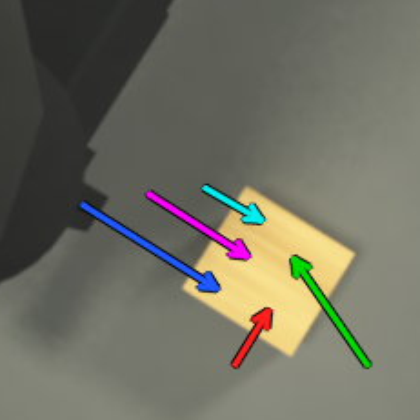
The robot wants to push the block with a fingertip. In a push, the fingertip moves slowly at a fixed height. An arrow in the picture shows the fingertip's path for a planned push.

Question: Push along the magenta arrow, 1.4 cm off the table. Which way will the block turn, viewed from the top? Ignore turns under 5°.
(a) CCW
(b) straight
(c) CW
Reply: b
